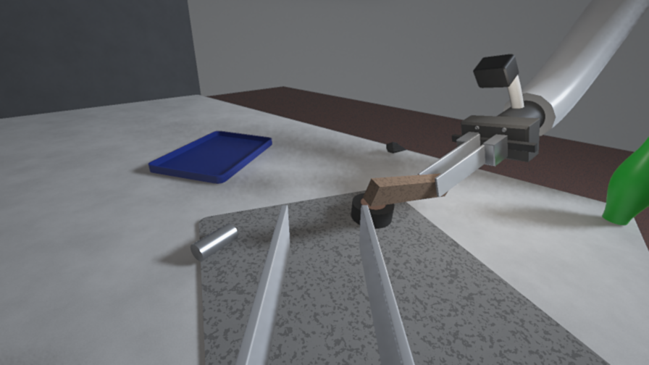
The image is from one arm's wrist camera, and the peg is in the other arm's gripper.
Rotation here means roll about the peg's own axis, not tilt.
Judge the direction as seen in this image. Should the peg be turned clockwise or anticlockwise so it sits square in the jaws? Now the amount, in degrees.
22 degrees anticlockwise
